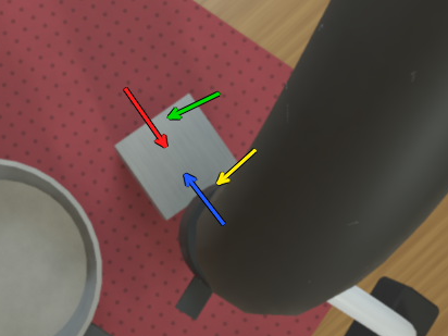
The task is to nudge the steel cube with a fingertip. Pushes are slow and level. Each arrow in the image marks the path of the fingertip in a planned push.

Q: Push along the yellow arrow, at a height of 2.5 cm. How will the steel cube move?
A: It slides, and turns clockwise by about 30° (seen from above).
